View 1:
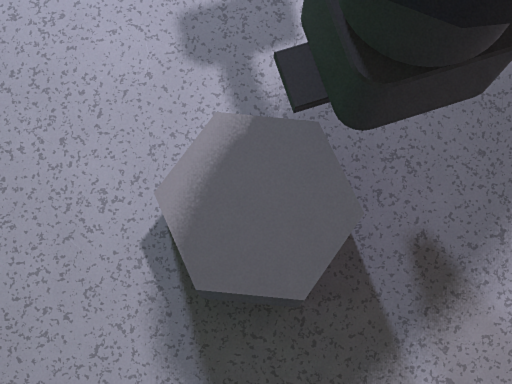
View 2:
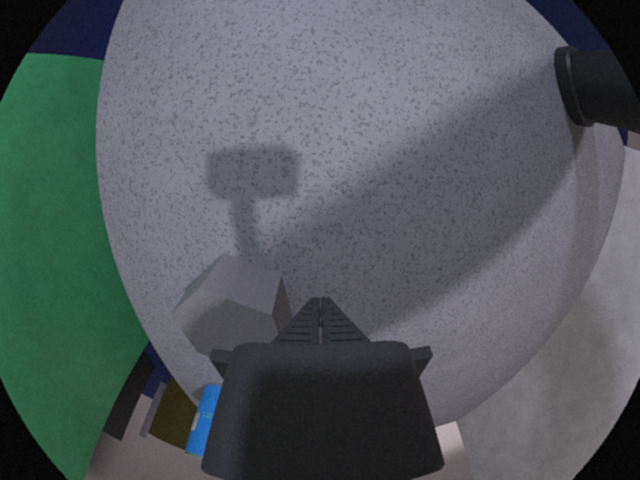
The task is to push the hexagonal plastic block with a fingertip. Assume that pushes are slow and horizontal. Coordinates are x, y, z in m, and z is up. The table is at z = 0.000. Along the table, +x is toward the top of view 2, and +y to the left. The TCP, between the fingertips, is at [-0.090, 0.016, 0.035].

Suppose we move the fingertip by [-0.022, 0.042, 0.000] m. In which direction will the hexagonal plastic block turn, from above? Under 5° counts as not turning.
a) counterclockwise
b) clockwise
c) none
c

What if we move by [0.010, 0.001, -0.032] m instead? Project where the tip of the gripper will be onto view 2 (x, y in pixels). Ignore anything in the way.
[317, 257]

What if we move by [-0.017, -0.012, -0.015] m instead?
[337, 303]

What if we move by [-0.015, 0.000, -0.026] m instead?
[319, 291]

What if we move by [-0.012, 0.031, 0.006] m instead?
[267, 320]

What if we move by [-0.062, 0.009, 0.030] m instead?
[306, 393]

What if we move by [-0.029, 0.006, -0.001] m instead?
[311, 332]

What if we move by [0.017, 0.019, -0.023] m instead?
[288, 254]
